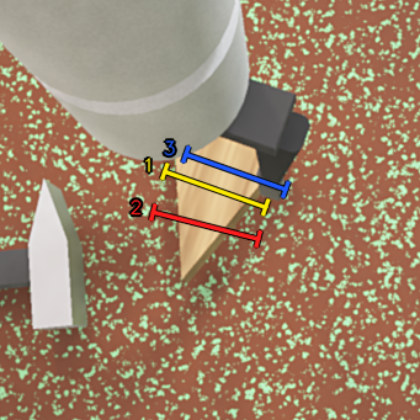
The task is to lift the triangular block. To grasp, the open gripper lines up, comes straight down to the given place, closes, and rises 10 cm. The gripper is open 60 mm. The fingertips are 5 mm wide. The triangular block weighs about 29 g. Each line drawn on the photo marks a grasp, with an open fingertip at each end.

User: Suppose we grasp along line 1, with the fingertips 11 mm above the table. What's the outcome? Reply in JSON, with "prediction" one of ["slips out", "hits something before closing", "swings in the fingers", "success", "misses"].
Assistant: {"prediction": "success"}
